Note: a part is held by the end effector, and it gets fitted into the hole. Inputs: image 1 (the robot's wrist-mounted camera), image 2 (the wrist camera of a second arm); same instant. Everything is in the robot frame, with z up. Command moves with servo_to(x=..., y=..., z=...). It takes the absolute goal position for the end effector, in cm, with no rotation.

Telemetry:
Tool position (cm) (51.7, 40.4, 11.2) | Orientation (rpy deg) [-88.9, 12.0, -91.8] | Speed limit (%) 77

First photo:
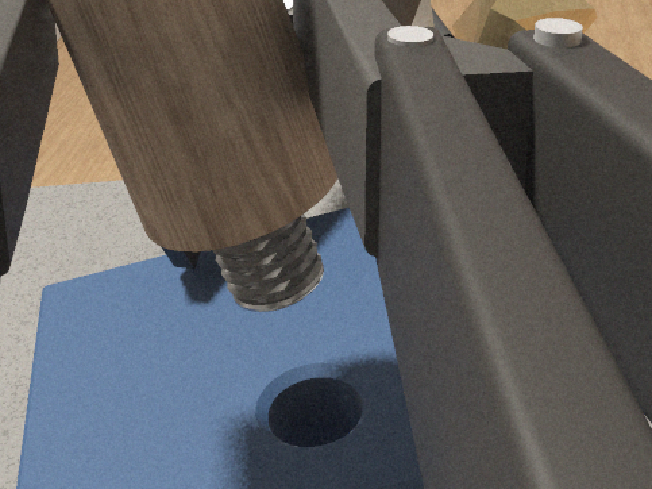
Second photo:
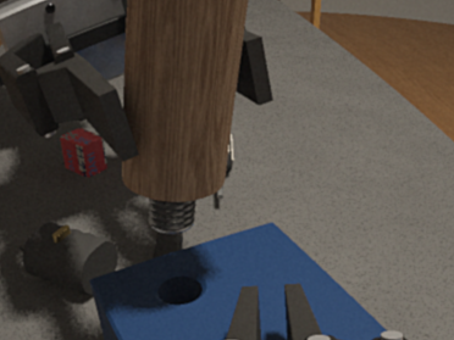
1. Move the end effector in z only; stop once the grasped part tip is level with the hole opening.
servo_to(x=51.7, y=40.4, z=8.5)
